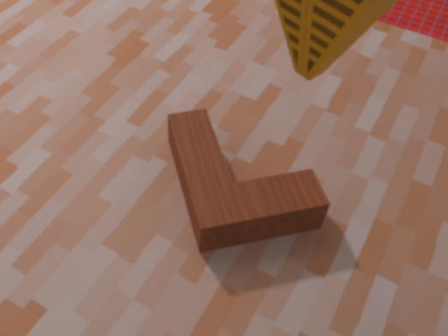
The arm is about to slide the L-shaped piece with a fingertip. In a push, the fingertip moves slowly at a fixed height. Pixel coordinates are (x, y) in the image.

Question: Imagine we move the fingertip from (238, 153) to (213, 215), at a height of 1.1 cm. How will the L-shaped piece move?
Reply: It slides, and turns counterclockwise by about 25° (seen from above).
